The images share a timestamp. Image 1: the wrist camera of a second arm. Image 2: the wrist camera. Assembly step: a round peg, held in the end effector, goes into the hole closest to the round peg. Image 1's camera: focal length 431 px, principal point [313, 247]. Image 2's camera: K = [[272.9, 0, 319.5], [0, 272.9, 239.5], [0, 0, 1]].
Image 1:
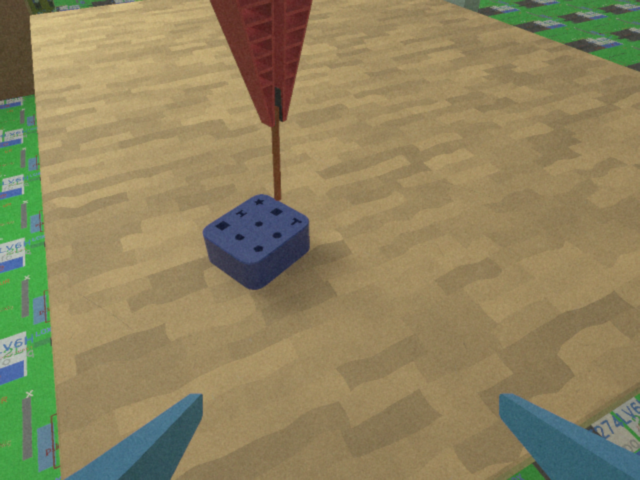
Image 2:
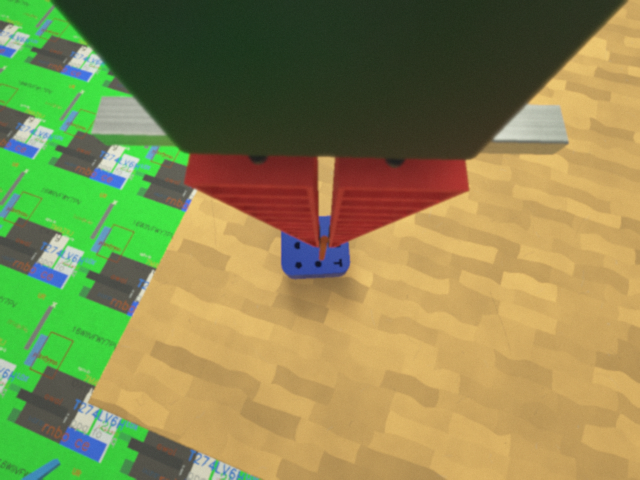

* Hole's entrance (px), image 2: [318, 264]
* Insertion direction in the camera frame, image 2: [0.01, 0.26, 0.96]
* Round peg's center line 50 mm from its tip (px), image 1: [275, 136]
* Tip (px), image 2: [321, 257]
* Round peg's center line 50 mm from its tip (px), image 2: [323, 245]
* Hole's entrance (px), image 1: [277, 235]
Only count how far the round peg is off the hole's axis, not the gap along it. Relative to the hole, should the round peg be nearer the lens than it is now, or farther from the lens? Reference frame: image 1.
Nearer
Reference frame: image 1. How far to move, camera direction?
2.0 mm toward the camera.
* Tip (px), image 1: [277, 198]
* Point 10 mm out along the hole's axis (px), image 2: [318, 262]
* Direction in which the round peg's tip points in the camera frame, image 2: [-0.02, 0.24, 0.97]
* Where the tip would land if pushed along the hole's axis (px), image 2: [321, 264]
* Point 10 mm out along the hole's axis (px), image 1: [276, 225]
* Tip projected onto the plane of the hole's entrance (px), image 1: [280, 233]
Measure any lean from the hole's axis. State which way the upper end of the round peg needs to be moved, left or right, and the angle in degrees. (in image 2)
Left, 2 degrees
